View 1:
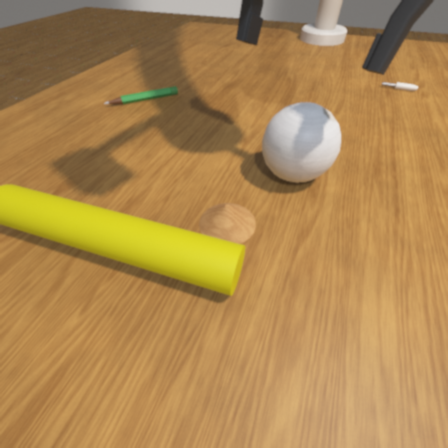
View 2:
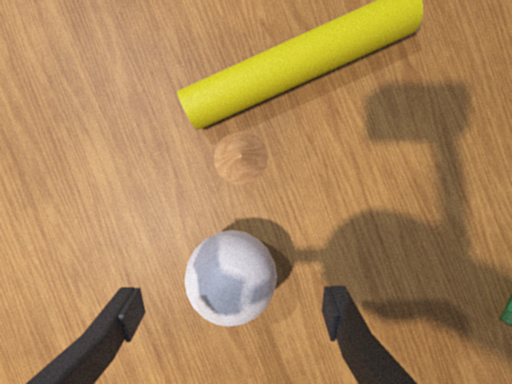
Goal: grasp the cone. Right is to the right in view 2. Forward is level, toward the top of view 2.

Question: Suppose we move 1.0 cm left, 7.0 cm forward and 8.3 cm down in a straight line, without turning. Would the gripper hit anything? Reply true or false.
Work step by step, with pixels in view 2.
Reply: Path of the gripper's tip: [232, 298] to [230, 159]
Height above the table: 9.6 cm to 1.3 cm
Nothing is in the way.
Answer: false
